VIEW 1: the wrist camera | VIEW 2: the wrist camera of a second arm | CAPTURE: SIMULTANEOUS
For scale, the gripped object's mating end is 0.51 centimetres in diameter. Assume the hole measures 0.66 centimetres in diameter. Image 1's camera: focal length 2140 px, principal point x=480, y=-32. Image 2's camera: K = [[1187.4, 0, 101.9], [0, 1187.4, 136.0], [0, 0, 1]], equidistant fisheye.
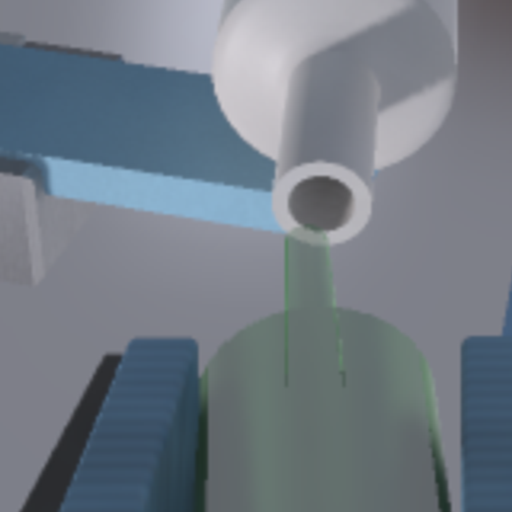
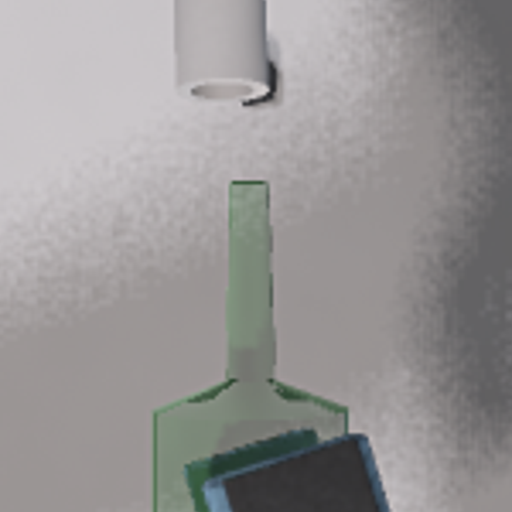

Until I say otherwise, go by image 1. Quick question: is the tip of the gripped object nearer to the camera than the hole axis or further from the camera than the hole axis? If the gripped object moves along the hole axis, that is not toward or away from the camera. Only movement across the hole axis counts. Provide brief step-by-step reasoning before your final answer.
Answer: Image 1: tip at x=306, y=242, hole at x=321, y=204
Image 2: tip at x=249, y=182, hole at x=222, y=91
Let g be the gap along the axis, d the offset away from image 1's camera, and s the offset to the right in image 1
s ≈ -1.1 mm
In image 1 it looks 3.7 mm out along the axis: 0.57 g + 0.82 d = 3.7
In image 2 it looks 9.4 mm out along the axis: 0.97 g - 0.06 d + 0.25 s = 9.4
Solving: g = 9.8 mm, d = -2.3 mm
Final answer: nearer
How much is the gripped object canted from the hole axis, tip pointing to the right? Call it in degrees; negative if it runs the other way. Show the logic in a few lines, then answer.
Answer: Tip at x=306, y=242
30 mm back along its center line: x=319, y=456
If it were straight, that would be at x=283, y=458
The difference has a component of 35.7 px to the right
At about 12.33 px/mm, that's 35.7 / 12.33 = 2.9 mm
Its tail end leans asin(2.9 / 30) = 6° that way, so its tip points to the left
Final answer: -6
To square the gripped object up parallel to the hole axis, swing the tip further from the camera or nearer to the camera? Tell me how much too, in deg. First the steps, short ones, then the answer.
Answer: If it were straight, the gripped object would be seen about 36° from end-on
It's seen about 35° from end-on
Its tail end leans 36 - 35 = 1° nearer to the camera, so its tip points further from the camera
Final answer: nearer, 1°
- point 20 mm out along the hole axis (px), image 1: x=309, y=330
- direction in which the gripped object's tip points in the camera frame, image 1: [-0.11, -0.47, 0.88]
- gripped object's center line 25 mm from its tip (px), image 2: x=250, y=425
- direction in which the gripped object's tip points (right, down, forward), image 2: [0.00, -0.99, 0.13]
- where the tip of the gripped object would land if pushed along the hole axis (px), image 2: x=246, y=89
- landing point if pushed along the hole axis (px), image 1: x=312, y=183
